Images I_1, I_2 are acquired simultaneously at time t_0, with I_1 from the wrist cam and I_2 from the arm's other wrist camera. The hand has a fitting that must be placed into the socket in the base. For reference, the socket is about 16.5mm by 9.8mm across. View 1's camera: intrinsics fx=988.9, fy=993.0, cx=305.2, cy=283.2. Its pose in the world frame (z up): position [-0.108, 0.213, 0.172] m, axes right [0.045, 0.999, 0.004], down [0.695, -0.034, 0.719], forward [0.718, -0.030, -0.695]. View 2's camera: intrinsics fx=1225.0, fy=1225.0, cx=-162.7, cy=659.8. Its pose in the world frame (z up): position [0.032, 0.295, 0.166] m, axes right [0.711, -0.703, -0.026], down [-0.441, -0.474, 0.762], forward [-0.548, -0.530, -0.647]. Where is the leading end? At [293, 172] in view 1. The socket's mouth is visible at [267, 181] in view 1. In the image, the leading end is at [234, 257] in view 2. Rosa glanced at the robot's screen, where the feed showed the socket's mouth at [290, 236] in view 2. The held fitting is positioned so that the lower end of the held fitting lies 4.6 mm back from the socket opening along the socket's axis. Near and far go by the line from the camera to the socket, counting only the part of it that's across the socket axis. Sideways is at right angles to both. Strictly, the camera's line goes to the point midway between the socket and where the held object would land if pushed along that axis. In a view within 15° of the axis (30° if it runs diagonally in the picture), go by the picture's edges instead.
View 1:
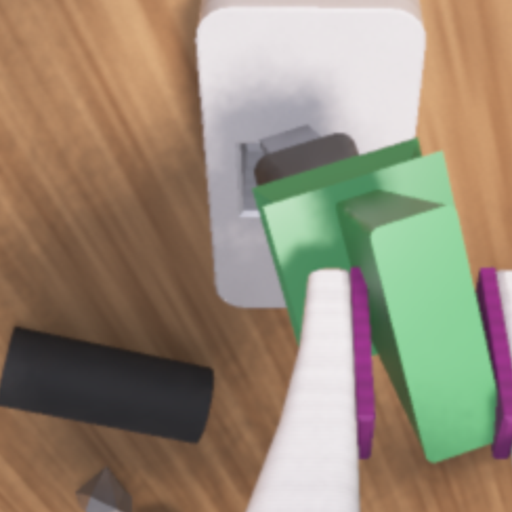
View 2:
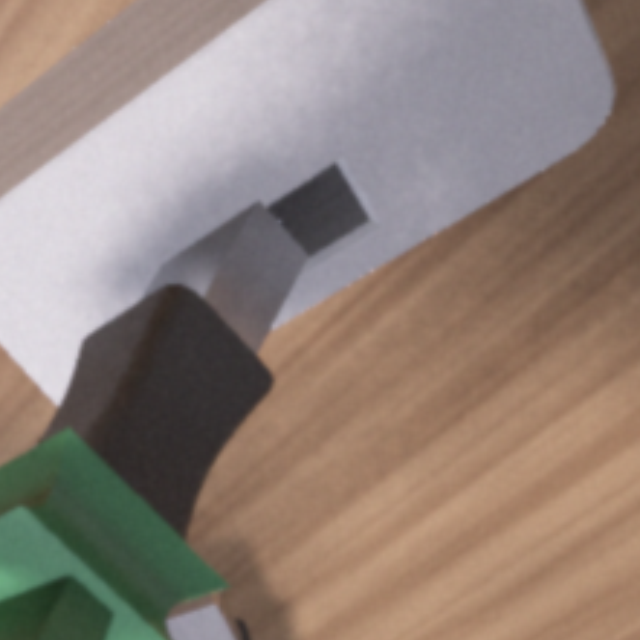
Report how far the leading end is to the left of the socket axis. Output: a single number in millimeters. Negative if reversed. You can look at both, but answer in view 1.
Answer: -4.8
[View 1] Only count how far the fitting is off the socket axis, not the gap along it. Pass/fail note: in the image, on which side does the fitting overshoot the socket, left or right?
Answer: Right
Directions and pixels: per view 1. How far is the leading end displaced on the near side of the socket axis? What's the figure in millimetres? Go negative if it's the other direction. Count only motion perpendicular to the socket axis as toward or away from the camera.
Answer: 6.0
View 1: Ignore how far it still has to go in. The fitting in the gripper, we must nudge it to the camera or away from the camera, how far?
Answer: Away from the camera, 6.0 mm.
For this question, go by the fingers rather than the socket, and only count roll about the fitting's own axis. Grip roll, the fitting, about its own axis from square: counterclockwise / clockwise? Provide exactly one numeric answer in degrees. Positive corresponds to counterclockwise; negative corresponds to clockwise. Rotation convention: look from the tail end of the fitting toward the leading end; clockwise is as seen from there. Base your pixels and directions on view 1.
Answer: 16
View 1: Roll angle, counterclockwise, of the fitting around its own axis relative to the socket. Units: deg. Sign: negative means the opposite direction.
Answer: 13
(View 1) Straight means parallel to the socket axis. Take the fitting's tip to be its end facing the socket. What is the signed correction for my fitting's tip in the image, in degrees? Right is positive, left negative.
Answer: 10°
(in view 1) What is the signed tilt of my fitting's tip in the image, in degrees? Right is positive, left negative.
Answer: -10°
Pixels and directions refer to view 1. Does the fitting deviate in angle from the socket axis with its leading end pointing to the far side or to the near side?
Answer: far side
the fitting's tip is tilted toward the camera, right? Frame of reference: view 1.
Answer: no
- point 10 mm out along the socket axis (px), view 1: [266, 217]
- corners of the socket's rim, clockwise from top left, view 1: [240, 146], [293, 146], [293, 214], [243, 213]
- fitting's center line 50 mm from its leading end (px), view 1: [360, 248]
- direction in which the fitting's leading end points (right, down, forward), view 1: [-0.19, -0.31, 0.93]
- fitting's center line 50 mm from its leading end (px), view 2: [64, 558]
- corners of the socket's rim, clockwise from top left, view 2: [210, 248], [337, 165], [372, 223], [247, 300]
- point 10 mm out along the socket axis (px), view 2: [308, 282]
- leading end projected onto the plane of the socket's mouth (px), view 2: [227, 236]
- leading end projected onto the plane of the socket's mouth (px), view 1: [294, 156]
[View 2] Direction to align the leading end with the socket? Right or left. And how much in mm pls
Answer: right, 6.7 mm
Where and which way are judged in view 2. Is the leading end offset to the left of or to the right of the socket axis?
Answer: left
